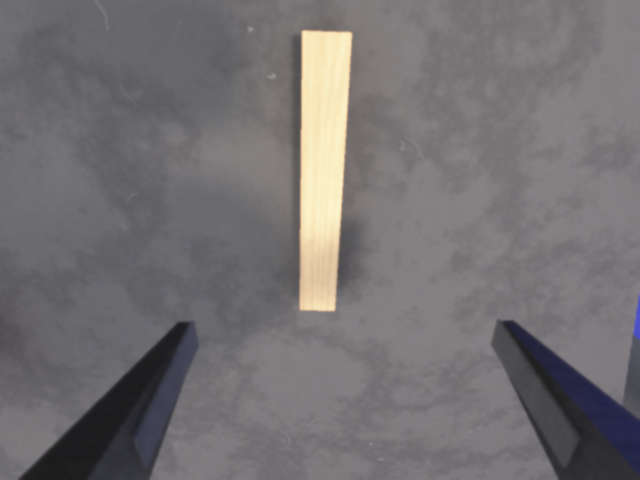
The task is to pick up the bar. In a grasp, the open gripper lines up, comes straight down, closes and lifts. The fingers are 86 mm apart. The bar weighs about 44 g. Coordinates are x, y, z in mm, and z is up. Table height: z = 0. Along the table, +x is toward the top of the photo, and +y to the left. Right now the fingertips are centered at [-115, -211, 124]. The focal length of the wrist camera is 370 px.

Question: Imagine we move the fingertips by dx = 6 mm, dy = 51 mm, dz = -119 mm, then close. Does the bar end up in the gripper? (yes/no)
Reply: no

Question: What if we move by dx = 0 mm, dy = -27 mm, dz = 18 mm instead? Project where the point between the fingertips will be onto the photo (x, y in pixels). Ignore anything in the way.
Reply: [459, 381]

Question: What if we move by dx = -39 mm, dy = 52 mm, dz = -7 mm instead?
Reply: [194, 405]
